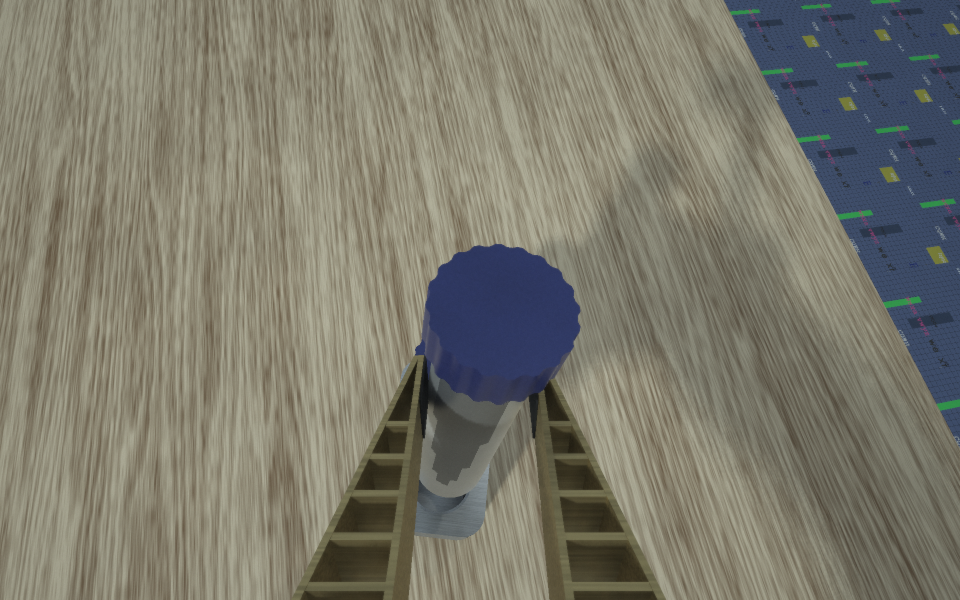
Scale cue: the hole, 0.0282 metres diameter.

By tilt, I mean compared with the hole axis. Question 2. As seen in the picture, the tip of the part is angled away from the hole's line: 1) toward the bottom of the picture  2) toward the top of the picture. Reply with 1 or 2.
1

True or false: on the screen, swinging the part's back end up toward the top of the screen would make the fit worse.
True

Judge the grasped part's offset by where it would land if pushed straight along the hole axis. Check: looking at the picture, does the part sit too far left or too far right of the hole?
Too far right

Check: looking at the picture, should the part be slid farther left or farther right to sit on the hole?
Farther left

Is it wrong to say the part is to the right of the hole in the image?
No

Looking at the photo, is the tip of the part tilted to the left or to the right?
To the left.

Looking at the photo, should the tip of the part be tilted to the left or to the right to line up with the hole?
To the right.

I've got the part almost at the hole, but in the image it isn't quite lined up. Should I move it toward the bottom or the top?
bottom

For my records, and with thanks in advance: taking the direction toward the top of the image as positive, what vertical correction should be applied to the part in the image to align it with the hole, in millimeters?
-1 mm
